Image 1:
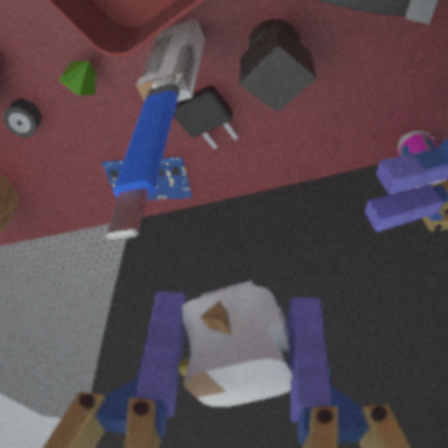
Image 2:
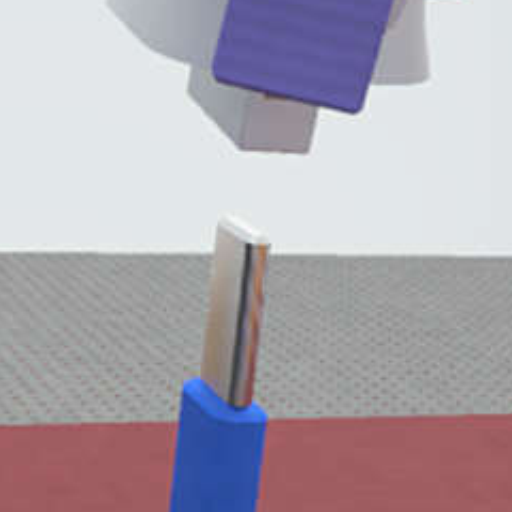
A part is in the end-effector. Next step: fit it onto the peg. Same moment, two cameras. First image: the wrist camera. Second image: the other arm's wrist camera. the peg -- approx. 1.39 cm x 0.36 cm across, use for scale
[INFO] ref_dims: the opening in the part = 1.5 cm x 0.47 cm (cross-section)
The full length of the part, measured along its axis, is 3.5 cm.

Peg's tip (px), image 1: (121, 236)
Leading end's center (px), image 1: (229, 293)
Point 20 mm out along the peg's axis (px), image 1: (109, 281)
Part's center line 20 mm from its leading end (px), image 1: (236, 343)
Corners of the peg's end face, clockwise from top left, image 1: (106, 237), (134, 233), (136, 236), (109, 239)
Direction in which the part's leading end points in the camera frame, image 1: [-0.11, -0.62, 0.78]
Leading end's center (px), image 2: (245, 123)
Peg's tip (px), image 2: (244, 225)
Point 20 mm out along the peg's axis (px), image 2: (261, 73)
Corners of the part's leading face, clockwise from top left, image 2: (184, 93), (251, 98), (310, 155), (238, 151)
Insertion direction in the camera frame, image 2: [-0.08, 0.95, 0.29]
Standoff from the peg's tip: 19 mm
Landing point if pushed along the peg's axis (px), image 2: (225, 300)
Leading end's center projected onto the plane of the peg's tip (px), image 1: (232, 248)
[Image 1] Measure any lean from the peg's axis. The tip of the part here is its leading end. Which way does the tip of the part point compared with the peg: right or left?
Left
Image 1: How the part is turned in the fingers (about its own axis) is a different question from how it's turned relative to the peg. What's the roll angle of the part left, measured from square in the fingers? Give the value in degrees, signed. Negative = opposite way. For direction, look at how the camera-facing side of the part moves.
19
